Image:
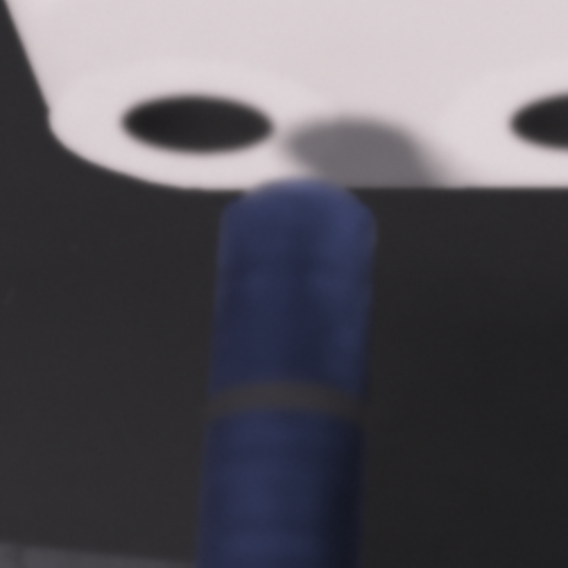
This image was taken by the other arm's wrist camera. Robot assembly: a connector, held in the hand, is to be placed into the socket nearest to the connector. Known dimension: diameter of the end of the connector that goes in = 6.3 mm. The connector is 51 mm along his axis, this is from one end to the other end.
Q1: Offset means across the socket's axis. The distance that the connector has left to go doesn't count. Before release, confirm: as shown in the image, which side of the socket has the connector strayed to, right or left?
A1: Right
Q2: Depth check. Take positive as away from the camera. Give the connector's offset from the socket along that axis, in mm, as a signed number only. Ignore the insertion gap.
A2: -3.1
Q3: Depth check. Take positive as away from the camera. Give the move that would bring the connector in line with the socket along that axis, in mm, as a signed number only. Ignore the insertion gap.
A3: +3.1
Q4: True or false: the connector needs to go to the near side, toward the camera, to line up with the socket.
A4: False
